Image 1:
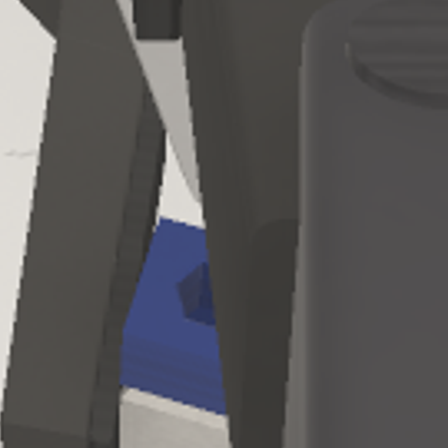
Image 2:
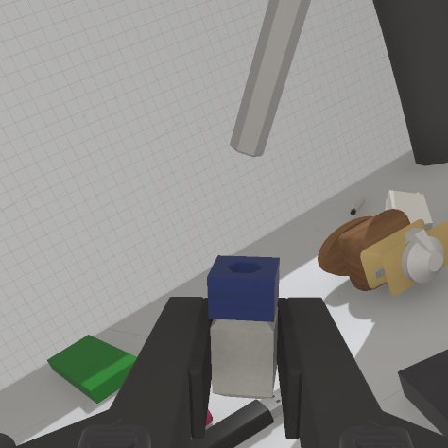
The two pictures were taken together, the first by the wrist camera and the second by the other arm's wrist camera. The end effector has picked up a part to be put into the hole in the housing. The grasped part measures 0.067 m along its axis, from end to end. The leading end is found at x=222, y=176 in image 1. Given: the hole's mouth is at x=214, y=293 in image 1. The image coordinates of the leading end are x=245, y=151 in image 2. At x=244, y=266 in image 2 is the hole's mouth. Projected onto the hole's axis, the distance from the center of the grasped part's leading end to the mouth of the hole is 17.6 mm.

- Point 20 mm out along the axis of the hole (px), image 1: x=233, y=125
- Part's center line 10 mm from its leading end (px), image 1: x=184, y=70
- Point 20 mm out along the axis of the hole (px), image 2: x=243, y=136
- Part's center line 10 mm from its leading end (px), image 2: x=266, y=80
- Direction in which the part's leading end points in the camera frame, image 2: [-0.28, 0.81, 0.52]
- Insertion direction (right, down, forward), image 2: [0.01, 0.87, 0.49]
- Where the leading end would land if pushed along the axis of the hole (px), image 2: x=246, y=262
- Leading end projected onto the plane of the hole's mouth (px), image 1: x=206, y=321
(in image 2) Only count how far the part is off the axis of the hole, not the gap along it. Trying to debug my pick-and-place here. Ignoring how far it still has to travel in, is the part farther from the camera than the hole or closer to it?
Farther
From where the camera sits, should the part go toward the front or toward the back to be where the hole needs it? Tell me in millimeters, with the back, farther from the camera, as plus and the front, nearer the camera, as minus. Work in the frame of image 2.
-2 mm
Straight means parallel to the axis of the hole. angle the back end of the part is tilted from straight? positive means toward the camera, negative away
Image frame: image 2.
+3°
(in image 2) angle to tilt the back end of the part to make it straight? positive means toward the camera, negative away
-3°
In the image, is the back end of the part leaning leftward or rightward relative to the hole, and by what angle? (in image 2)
Rightward, 17°
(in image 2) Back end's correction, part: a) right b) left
b
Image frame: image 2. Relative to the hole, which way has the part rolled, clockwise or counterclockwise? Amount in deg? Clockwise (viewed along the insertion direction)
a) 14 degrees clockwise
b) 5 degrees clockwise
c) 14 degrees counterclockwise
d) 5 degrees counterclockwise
d
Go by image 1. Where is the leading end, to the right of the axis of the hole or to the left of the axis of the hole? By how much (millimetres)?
0 mm
